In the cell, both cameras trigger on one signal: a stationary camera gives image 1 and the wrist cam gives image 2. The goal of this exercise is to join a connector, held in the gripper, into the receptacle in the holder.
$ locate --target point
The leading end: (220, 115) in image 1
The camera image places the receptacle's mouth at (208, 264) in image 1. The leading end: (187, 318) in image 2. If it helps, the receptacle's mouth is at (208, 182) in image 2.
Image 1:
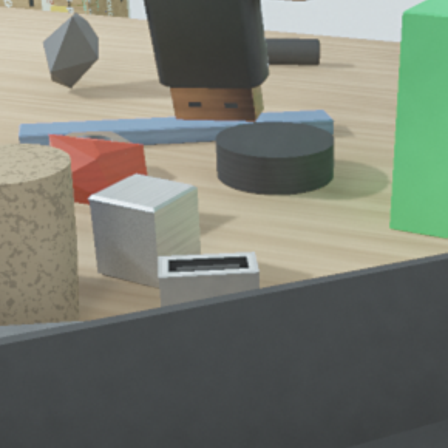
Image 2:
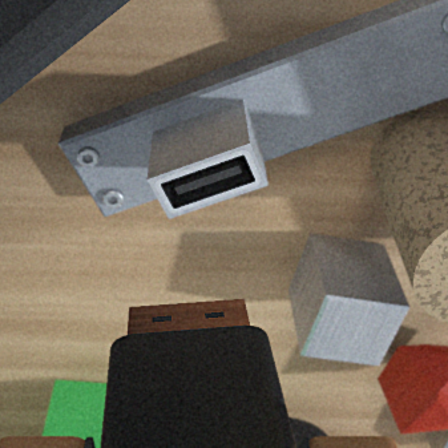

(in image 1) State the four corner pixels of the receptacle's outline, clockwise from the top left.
(167, 259), (247, 255), (249, 268), (167, 273)
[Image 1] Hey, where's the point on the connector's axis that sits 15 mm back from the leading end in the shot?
(209, 47)
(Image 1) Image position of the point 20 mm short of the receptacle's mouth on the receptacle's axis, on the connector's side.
(204, 183)
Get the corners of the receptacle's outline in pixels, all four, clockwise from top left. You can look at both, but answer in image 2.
(159, 183), (244, 154), (256, 181), (173, 209)
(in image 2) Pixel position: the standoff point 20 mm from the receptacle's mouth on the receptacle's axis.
(210, 245)
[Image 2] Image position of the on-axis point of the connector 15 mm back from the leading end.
(193, 390)
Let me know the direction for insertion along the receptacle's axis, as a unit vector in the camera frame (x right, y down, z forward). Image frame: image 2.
[-0.03, -0.50, 0.87]
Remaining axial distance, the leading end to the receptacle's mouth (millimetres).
35.7 mm
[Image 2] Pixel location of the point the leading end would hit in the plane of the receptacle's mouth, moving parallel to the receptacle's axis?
(189, 188)
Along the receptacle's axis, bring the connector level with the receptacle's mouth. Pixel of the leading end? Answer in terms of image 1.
(225, 263)
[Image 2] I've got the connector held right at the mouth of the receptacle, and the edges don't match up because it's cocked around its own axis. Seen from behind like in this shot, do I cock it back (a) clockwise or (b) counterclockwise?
b
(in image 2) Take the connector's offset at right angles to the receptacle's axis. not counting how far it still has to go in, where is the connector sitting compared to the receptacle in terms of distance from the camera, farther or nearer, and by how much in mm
farther, 1.4 mm
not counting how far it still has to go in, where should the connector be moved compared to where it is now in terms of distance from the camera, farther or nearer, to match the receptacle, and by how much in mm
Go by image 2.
nearer, 1.4 mm
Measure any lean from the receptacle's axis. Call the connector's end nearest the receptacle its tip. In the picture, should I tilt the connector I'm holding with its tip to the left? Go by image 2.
No
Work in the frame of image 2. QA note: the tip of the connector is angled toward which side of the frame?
Left
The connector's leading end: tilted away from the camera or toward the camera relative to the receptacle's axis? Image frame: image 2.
away
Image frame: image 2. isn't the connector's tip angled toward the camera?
no
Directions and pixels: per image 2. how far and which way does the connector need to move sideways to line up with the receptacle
3.9 mm right
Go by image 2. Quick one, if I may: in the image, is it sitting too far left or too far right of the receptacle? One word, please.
left
